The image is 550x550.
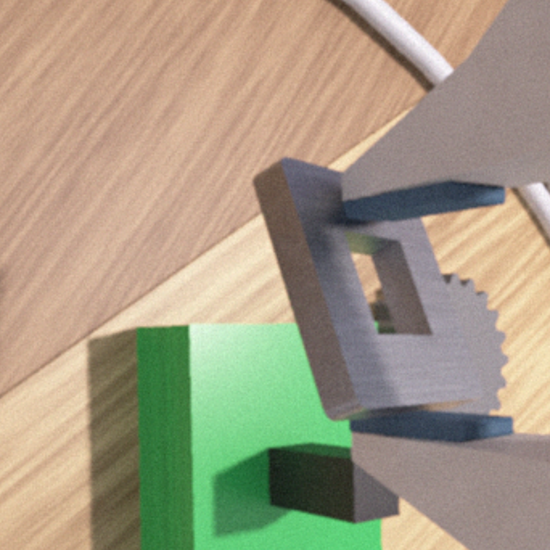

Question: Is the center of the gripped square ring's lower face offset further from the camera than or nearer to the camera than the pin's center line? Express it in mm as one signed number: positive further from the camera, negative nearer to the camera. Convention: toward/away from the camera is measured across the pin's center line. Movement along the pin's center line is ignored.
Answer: -35
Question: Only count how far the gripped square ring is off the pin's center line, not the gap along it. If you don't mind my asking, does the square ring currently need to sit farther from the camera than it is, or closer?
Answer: farther
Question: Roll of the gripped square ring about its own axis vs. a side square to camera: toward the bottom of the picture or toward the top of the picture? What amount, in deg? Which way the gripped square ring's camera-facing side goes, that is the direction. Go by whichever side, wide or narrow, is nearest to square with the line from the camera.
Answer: Up, 15.9°
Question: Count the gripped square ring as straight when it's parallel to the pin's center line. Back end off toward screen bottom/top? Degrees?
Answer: Toward screen top, 21.6°
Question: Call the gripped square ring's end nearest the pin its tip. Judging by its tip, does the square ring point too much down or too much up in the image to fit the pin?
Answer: down
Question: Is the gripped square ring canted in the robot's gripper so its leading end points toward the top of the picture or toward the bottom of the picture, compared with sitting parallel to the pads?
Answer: Down
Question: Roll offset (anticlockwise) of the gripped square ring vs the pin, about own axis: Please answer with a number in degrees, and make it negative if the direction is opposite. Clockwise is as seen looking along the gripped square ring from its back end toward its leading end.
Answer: 1.1
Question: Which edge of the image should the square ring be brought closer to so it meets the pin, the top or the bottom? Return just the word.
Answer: bottom
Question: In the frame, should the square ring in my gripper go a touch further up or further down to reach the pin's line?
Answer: down
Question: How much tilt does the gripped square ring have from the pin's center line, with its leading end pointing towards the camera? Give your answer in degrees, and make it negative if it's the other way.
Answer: 11.0
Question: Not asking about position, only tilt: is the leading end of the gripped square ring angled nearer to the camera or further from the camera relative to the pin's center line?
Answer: Nearer
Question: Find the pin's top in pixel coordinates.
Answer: (377, 487)
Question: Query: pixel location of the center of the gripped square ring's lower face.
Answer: (358, 299)
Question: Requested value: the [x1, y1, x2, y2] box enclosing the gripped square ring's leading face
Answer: [248, 174, 454, 423]
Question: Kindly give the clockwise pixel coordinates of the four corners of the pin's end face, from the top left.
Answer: (353, 458), (398, 452), (400, 515), (355, 524)
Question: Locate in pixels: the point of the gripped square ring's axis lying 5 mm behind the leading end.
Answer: (387, 285)
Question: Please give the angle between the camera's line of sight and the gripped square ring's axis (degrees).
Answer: 61.2°
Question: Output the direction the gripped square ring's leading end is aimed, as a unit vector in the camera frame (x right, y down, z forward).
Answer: [-0.71, 0.37, 0.60]
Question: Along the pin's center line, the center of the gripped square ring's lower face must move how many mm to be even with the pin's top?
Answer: 28 mm
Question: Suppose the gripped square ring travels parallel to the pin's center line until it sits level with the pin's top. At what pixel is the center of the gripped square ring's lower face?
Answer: (242, 307)
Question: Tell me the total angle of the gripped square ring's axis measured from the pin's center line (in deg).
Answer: 24.1°
